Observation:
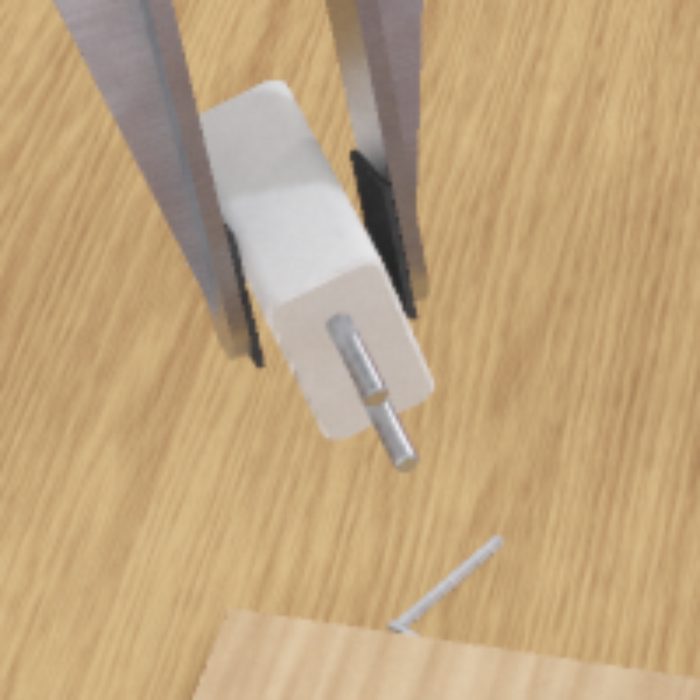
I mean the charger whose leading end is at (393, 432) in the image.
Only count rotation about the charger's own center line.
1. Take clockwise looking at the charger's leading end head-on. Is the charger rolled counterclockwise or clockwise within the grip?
counterclockwise
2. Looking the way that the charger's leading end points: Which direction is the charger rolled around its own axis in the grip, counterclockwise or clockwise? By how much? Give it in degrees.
clockwise, 13°
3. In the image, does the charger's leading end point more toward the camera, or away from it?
toward
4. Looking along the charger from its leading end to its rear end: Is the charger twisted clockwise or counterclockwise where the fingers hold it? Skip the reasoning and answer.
counterclockwise
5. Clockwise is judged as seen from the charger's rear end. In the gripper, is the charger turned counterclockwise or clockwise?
clockwise
